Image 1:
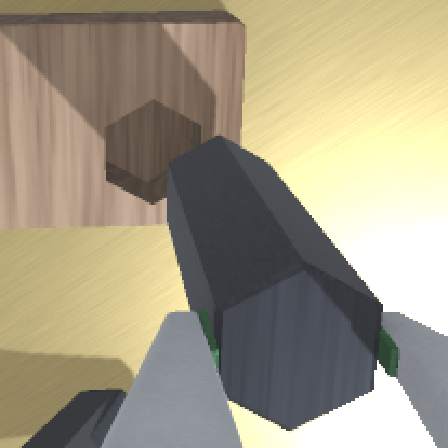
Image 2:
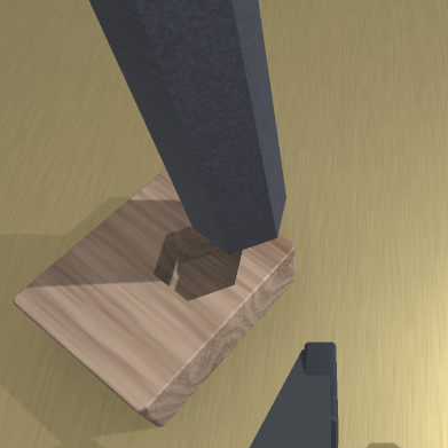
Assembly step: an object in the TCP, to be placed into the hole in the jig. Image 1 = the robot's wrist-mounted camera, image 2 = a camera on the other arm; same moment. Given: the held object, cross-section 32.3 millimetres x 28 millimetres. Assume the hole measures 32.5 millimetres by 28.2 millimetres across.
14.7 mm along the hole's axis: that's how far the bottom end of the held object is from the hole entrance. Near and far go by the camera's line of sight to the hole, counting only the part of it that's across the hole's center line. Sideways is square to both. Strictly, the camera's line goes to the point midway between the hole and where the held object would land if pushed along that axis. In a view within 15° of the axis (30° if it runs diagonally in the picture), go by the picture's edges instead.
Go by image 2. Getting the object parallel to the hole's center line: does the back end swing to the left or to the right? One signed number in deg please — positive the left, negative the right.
-2

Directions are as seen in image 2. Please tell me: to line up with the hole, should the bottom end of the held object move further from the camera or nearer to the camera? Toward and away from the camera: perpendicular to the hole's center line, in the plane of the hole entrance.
Nearer

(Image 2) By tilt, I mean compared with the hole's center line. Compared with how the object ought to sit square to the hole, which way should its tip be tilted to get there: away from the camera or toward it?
Away from the camera

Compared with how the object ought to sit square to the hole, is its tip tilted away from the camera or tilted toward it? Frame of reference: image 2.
Toward it

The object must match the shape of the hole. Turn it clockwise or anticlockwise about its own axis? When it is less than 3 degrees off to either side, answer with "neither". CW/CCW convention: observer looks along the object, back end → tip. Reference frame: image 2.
neither
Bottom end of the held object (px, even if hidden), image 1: (216, 189)
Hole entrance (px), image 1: (153, 153)
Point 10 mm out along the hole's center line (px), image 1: (156, 163)
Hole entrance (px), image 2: (199, 259)
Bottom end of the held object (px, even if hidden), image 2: (241, 214)
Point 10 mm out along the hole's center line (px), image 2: (193, 244)
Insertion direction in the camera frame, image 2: [-0.04, 0.45, 0.89]
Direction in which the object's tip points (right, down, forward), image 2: [0.01, 0.46, 0.89]
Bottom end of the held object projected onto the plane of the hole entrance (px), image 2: (245, 237)
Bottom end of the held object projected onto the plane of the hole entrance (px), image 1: (208, 173)

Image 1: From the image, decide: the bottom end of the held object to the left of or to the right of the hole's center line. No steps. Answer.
Right

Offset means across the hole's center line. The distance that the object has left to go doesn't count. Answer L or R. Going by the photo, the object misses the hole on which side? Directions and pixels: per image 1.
R

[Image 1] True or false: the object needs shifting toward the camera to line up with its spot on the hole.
True

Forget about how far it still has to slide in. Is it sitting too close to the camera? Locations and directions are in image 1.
No
